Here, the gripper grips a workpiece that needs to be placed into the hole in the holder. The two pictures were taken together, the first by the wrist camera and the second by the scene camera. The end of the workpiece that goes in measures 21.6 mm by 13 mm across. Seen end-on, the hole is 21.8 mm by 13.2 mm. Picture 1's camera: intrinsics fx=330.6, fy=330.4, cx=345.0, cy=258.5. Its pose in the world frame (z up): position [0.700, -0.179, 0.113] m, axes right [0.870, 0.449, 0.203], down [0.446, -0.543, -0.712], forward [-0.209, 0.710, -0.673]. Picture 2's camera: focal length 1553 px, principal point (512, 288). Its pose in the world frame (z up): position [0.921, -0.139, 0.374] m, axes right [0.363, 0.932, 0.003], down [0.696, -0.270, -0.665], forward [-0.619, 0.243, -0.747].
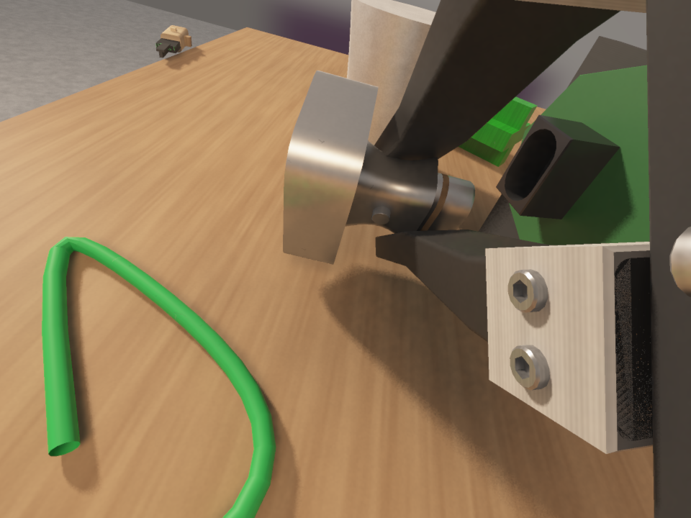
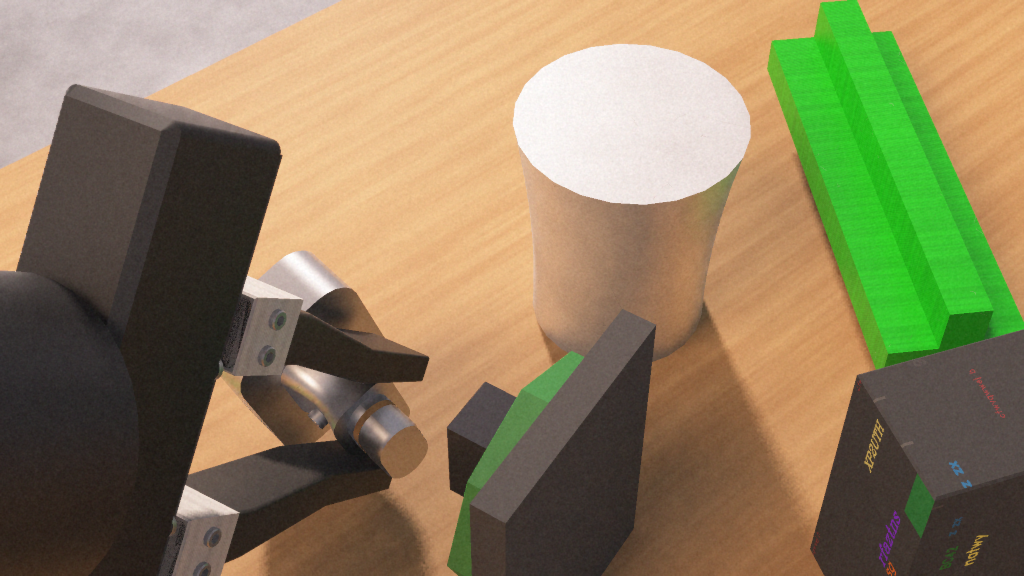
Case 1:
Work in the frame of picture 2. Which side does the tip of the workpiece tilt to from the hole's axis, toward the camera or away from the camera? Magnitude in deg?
Toward, 7°
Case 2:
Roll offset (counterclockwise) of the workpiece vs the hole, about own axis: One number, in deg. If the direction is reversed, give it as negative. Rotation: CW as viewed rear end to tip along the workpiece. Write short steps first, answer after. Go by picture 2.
Across its tip, its midline runs from (386, 470) to (422, 435)
Matched to the hole, that would run from (385, 466) to (423, 439)
So it's rolled about 18° clockwise
=> -18
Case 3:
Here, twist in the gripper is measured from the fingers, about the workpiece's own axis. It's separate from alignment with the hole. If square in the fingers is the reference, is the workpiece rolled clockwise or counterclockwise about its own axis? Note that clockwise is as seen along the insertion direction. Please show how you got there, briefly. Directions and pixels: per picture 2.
Across its tip, its midline runs from (386, 470) to (422, 435)
Square in the fingers, that would run from (392, 472) to (416, 432)
So it's rolled about 31° counterclockwise
=> Counterclockwise
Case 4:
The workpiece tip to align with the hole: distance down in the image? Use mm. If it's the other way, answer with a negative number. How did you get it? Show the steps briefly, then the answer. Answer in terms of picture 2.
Tip at (404, 452), hole at (466, 435)
Gap along the axis ≈ 16.8 mm
Pushed straight in, it lands at (461, 483)
Its miss has a component of 44.4 px down in the image
Scale that way ≈ 4.2 px/mm
Offset = 44.4 / 4.2 = 10.6 mm
=> -10.6
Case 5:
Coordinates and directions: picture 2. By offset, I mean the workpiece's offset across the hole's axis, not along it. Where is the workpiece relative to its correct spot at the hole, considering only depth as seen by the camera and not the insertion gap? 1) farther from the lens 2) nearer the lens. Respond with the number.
1
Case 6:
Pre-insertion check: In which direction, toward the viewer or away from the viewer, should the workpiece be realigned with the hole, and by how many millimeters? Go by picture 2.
Toward the viewer, 12.7 mm
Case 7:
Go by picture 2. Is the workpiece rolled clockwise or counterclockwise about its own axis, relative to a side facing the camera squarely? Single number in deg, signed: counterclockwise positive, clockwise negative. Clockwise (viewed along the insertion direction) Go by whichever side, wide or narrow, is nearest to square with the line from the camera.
5
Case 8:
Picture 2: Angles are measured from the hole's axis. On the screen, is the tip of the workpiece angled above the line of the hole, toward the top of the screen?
No
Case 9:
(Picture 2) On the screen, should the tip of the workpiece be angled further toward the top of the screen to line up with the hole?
Yes
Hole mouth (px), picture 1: (528, 166)
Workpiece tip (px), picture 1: (458, 211)
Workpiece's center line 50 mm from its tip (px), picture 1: (302, 172)
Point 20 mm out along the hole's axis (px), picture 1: (469, 158)
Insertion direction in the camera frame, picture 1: [0.97, 0.04, 0.25]
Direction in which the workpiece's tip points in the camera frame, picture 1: [0.97, 0.23, 0.07]
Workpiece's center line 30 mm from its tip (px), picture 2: (329, 380)
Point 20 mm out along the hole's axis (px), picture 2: (397, 399)
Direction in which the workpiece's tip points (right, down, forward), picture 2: [0.67, 0.56, -0.48]
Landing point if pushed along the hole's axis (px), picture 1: (503, 215)
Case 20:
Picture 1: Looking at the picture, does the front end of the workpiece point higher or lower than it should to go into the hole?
lower
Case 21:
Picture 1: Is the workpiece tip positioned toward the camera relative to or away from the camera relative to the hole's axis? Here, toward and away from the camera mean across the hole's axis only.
Away
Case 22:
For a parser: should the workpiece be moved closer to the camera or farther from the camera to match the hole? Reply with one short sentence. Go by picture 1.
It should be moved closer to the camera.
